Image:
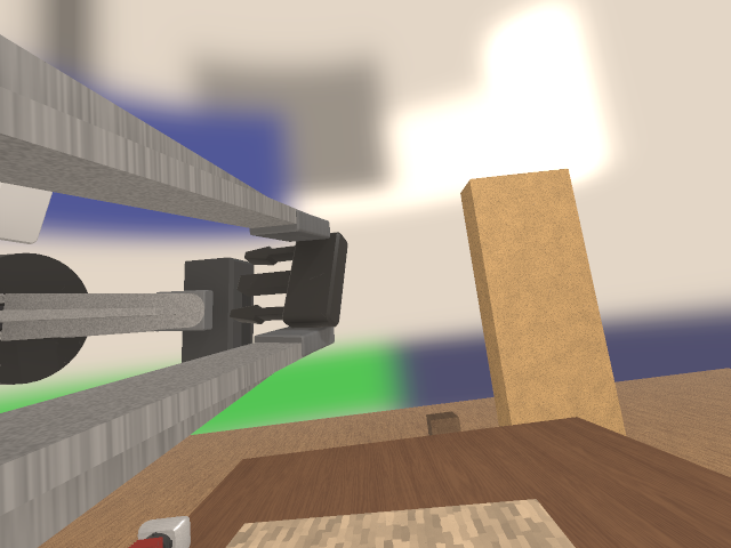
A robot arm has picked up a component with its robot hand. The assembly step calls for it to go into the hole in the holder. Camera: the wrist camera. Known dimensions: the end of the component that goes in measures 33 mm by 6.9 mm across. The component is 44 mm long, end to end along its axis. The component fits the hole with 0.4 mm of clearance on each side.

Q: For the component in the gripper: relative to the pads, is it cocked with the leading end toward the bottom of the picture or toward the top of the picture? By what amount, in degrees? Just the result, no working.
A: down, 2°
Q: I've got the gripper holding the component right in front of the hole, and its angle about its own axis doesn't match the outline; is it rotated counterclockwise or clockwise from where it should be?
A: It's rotated 19° clockwise from where it should be.
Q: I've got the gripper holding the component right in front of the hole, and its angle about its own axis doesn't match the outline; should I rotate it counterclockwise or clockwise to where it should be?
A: Rotate it 19° counterclockwise.
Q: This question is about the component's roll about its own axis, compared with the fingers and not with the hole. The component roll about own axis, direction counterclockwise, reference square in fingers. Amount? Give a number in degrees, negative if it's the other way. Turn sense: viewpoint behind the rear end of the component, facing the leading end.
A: -25
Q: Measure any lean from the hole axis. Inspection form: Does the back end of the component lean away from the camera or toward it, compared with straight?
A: The back end leans 3° toward the camera.
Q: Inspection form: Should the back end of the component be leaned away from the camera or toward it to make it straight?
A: The back end should be leaned 3° away from the camera.
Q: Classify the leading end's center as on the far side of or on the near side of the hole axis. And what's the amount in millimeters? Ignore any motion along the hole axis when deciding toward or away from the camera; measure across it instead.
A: near side, 26.8 mm
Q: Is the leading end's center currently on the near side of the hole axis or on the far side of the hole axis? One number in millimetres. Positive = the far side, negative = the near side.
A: -26.8
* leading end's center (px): (243, 286)
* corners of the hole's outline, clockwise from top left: (242, 278), (251, 280), (250, 346), (241, 347)
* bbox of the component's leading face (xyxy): [229, 251, 255, 322]
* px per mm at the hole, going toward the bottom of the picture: 2.0
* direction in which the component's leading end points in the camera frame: [-0.94, 0.08, 0.34]
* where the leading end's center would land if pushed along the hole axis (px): (208, 288)
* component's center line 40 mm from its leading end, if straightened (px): (331, 280)
